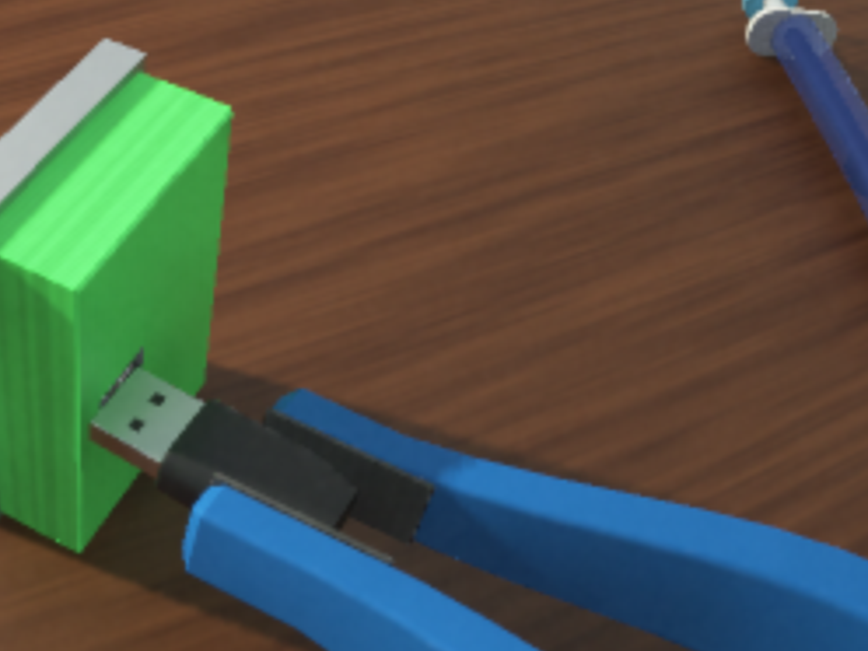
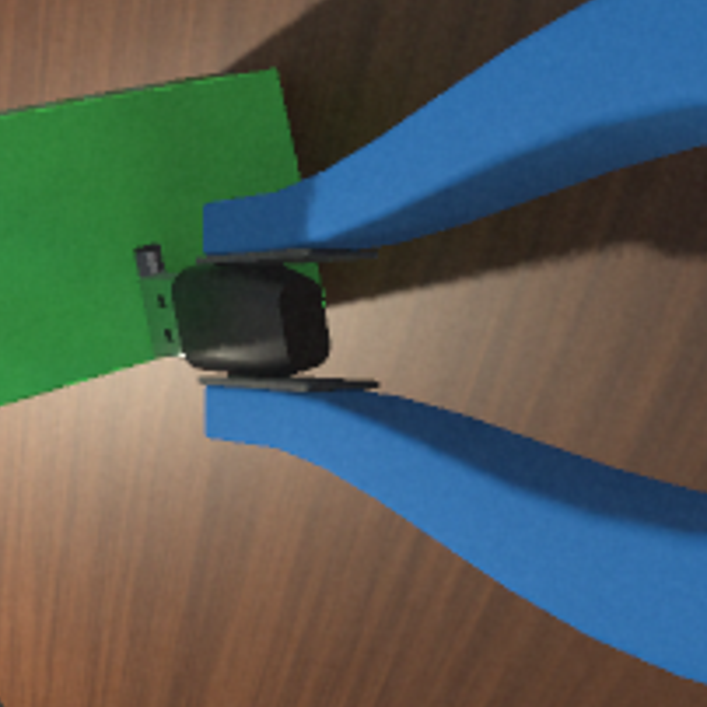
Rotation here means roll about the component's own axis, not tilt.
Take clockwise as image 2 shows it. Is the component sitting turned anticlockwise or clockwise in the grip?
anticlockwise
